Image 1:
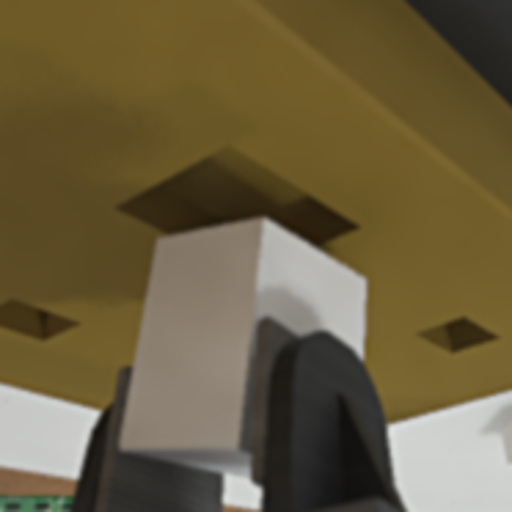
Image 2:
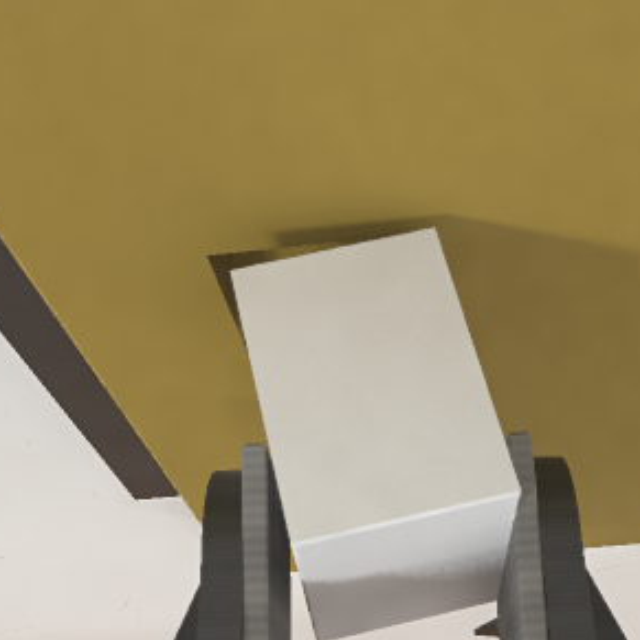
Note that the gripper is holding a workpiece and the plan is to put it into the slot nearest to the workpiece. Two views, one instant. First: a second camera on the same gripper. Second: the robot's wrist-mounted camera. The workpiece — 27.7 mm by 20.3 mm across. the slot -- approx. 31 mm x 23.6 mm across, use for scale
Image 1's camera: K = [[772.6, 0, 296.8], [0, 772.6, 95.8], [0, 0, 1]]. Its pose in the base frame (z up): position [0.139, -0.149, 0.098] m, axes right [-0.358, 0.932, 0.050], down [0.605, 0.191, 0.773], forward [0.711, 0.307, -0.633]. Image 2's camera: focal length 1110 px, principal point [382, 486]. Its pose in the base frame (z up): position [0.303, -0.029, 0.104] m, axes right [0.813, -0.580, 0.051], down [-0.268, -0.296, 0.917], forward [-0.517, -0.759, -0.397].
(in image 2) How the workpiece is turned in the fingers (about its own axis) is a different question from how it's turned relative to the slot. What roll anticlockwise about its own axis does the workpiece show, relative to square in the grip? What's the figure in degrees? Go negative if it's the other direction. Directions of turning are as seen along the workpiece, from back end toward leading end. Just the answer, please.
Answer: 0

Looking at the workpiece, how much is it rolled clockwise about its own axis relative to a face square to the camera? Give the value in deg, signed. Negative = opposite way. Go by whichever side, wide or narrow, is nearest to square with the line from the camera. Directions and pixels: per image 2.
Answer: 5

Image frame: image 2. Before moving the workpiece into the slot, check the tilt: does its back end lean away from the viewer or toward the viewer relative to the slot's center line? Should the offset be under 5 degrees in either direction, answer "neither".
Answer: neither

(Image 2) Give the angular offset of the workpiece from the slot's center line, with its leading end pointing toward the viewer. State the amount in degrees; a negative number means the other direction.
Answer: -3

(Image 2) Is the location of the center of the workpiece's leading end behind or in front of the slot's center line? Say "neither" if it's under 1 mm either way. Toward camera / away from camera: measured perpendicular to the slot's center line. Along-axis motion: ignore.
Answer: in front

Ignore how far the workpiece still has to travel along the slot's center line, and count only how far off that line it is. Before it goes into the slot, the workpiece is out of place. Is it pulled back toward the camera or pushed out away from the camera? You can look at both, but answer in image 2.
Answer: Pulled back

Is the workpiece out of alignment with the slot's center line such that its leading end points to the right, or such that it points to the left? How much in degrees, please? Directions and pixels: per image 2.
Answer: left, 11 degrees

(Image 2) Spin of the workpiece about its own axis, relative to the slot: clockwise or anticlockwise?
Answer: clockwise
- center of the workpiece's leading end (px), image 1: [265, 258]
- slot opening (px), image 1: [241, 218]
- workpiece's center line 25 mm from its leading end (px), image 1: [246, 429]
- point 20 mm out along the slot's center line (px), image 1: [242, 343]
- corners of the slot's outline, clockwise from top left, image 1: [113, 208], [228, 144], [361, 227], [251, 275]
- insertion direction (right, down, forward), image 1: [-0.05, -0.77, 0.63]
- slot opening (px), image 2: [340, 323]
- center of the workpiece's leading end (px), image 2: [341, 326]
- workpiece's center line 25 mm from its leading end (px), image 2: [396, 533]
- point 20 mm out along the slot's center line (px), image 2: [347, 483]
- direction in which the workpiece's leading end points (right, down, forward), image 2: [-0.23, -0.88, 0.42]
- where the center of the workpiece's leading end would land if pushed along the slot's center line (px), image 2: [339, 293]
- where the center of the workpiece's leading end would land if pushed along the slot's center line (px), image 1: [264, 233]
